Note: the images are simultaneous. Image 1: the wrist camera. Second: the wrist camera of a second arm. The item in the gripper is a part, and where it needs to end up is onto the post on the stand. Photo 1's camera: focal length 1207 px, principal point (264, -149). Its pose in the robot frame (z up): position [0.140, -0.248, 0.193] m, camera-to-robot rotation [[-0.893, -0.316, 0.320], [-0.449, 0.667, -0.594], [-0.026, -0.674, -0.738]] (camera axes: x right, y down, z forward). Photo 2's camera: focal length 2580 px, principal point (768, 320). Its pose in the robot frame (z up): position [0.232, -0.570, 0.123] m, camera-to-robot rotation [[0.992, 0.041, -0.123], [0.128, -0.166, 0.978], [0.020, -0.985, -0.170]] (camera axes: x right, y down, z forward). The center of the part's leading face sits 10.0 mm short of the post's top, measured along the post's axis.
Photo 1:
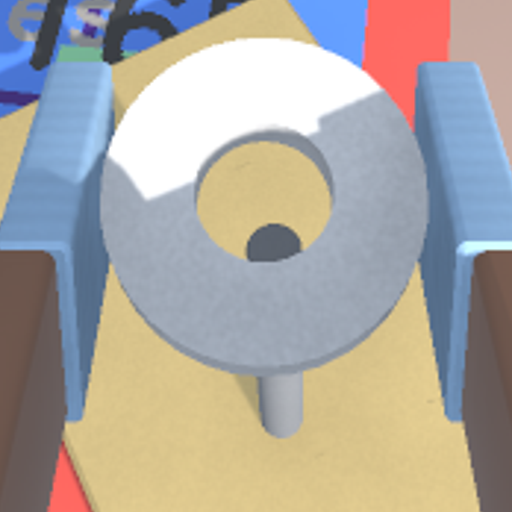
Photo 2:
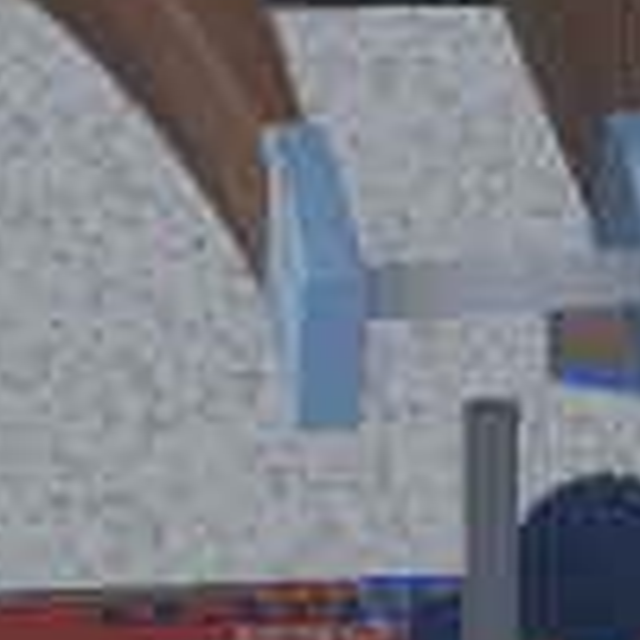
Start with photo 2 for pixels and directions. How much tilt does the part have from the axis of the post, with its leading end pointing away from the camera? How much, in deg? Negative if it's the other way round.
-10

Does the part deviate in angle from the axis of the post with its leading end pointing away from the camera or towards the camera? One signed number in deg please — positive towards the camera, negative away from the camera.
10

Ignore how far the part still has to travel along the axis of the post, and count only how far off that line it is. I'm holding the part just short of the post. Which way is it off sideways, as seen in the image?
Right.

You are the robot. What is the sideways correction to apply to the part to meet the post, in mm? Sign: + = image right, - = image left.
-0.8 mm

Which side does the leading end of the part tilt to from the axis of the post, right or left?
Right

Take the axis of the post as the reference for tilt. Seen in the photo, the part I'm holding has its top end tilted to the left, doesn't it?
Yes
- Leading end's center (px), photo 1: (264, 207)
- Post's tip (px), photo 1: (274, 248)
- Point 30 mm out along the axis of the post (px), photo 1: (267, 107)
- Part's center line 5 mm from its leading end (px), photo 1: (264, 193)
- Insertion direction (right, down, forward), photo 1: [0.03, 0.67, 0.74]
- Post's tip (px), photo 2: (491, 403)
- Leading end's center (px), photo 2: (499, 313)
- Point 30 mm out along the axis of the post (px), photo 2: (491, 130)
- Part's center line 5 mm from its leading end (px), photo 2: (496, 267)
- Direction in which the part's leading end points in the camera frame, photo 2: [0.06, 1.00, 0.01]
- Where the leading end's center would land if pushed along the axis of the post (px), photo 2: (498, 402)
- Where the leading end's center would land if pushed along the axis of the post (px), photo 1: (266, 248)
